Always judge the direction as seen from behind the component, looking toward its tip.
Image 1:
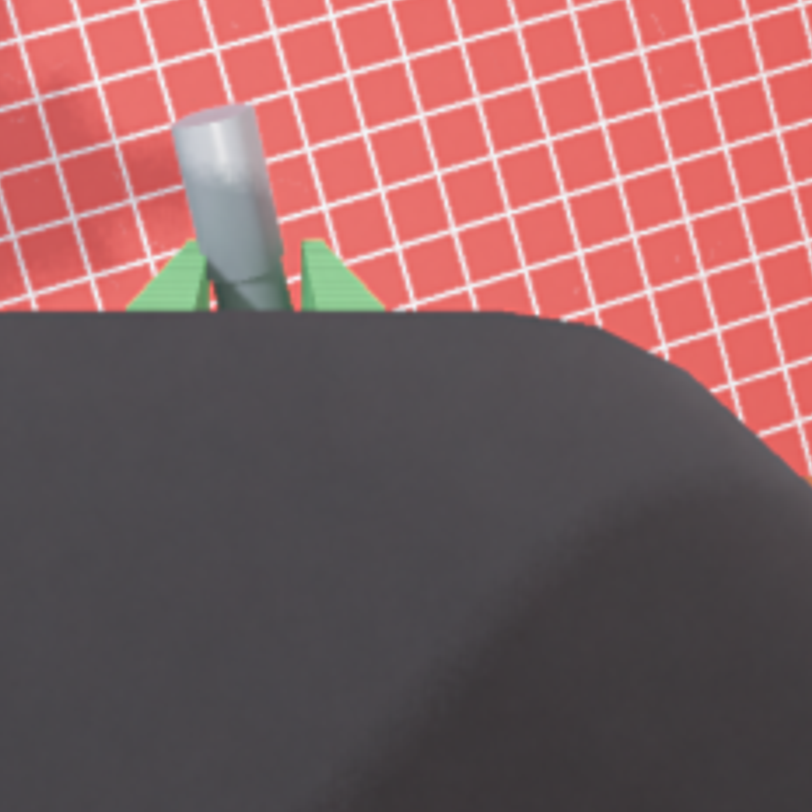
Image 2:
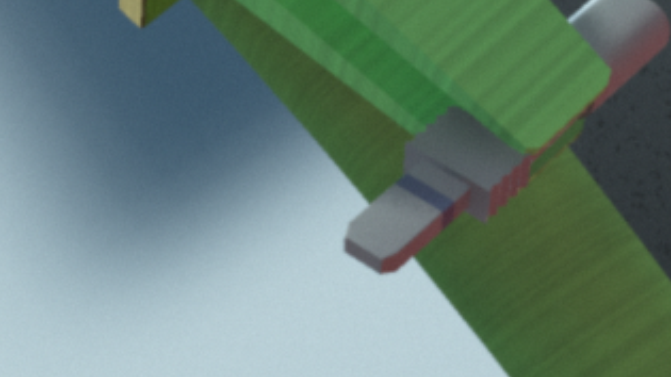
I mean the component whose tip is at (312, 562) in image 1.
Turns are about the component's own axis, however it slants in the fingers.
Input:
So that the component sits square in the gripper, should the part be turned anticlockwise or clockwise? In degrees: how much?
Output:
anticlockwise, 18°

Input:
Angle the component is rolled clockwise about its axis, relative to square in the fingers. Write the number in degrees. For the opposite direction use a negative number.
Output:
18
